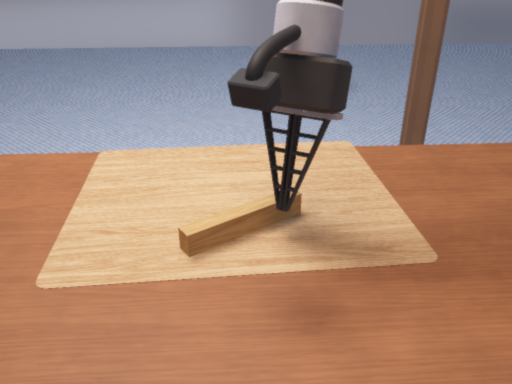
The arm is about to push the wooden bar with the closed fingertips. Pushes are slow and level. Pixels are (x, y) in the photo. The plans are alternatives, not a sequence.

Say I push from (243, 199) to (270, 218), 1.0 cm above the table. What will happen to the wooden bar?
It slides, and turns clockwise by about 20° (seen from above).

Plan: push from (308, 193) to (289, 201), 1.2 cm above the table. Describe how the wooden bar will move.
It slides along with almost no turn.

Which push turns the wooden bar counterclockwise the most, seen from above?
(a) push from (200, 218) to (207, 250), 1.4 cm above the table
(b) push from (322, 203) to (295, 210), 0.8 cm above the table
(a)

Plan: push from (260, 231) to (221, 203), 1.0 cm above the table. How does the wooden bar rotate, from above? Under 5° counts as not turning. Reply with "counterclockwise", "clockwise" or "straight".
counterclockwise

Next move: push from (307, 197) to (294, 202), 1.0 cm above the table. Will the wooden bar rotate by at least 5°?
No

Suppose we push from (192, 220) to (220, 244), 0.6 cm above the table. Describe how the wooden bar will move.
It slides, and turns counterclockwise by about 25° (seen from above).
